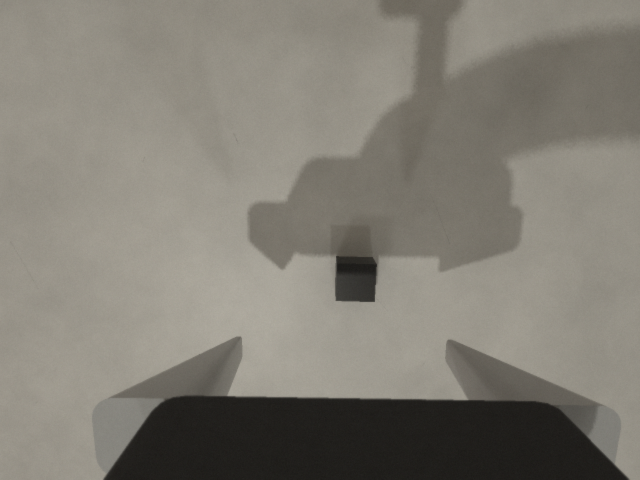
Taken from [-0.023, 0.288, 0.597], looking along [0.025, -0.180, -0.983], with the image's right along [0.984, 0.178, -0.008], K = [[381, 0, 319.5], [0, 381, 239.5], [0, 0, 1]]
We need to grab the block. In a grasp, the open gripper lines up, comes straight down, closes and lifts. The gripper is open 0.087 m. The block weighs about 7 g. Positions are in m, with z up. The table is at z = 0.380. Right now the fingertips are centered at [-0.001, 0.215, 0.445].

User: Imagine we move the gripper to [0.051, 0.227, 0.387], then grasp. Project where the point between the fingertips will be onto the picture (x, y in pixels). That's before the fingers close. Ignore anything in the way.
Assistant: [431, 297]

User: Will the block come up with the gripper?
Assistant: No.

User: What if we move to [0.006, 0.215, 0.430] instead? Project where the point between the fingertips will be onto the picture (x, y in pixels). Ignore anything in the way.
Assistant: [356, 336]

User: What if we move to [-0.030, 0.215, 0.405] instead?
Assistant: [286, 304]
